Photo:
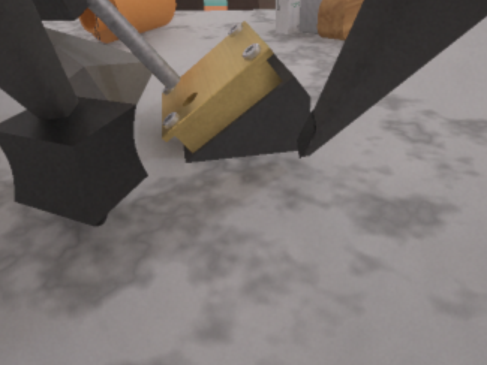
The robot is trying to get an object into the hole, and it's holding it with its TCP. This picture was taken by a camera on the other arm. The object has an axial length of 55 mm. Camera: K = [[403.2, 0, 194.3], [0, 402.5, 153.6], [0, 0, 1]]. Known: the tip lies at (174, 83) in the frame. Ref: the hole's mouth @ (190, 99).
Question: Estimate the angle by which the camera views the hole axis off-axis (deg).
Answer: 72°

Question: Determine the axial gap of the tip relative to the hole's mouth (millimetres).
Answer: 7.9 mm

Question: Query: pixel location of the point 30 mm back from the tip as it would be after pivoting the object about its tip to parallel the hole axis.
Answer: (114, 21)

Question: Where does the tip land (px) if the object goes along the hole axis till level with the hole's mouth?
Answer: (188, 98)
